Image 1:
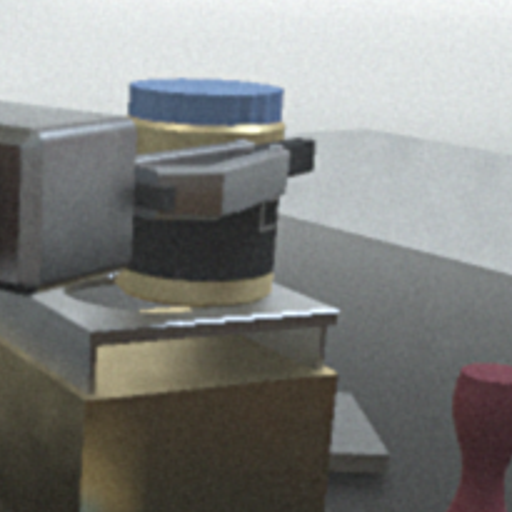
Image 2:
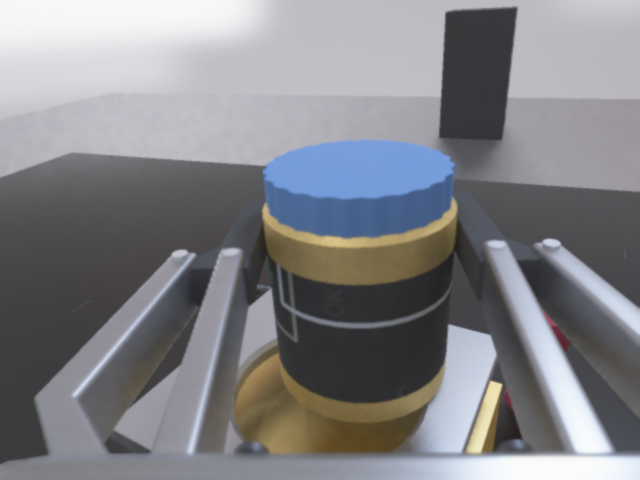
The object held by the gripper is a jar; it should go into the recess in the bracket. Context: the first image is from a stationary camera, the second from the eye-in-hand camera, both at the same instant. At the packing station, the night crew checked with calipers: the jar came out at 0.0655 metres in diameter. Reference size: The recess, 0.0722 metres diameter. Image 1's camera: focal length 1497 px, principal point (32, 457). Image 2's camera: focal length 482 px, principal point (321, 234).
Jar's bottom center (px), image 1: (193, 289)
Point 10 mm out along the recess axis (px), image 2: (326, 365)
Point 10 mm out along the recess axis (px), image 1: (150, 265)
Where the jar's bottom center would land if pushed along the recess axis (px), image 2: (361, 363)
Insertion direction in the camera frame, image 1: [-0.03, 0.94, 0.34]
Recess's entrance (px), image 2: (327, 385)

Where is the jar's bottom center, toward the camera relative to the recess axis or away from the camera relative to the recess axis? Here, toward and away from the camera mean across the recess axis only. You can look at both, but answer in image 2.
Away

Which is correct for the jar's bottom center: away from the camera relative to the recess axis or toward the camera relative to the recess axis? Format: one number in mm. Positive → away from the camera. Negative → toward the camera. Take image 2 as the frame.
12.3
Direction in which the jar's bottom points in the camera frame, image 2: [0.05, 0.90, 0.43]
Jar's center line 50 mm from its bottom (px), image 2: (359, 253)
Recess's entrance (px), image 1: (149, 289)
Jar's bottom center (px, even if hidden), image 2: (361, 362)
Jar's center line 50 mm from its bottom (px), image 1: (201, 169)

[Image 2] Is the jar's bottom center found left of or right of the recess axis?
Right
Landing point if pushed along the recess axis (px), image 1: (193, 289)

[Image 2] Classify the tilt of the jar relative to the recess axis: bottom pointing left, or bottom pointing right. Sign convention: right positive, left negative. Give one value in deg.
0

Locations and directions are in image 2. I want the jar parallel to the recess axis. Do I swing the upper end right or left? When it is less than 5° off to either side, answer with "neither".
neither
